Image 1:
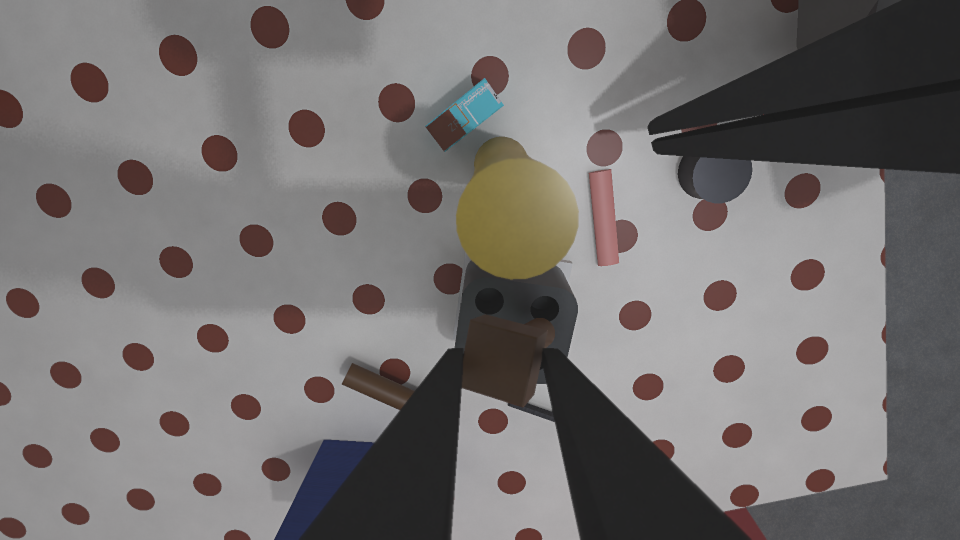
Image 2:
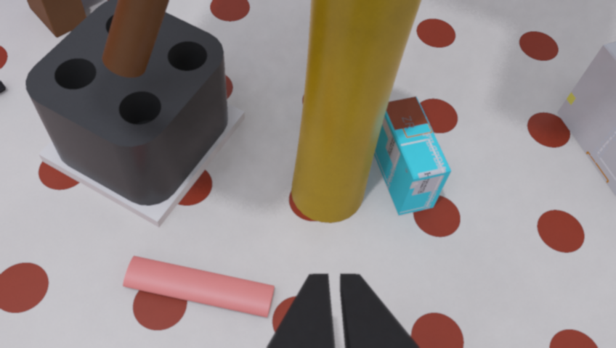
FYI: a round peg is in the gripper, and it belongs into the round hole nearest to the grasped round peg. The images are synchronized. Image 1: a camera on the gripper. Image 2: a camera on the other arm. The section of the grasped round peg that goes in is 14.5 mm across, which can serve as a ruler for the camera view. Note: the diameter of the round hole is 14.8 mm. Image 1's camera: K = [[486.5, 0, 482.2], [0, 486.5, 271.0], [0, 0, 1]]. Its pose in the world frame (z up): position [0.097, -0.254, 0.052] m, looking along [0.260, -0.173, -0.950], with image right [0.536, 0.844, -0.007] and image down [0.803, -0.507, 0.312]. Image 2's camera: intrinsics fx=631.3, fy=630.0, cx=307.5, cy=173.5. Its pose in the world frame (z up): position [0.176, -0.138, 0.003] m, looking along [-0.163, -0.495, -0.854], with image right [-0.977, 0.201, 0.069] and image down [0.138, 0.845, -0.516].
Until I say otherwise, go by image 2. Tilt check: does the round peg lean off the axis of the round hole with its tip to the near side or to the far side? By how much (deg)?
near side, 5.3 deg
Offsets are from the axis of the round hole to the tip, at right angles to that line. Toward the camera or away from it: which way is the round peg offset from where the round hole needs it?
Away
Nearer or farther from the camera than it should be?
farther
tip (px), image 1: (540, 332)
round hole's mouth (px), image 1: (544, 309)
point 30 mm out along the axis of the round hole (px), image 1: (552, 334)
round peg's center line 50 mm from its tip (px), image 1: (511, 352)
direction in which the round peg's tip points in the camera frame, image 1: [0.33, -0.04, 0.94]
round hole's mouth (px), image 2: (140, 107)
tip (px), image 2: (124, 62)
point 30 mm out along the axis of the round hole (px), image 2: (125, 49)
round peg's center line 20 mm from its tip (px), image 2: (139, 14)
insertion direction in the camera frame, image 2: [-0.07, 0.52, 0.85]
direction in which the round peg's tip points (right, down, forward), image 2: [-0.42, 0.64, 0.64]
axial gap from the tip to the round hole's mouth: 17 mm
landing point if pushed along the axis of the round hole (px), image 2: (133, 95)
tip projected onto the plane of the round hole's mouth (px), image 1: (536, 318)
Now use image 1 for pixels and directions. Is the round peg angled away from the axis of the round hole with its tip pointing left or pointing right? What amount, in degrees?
right, 14.1 deg
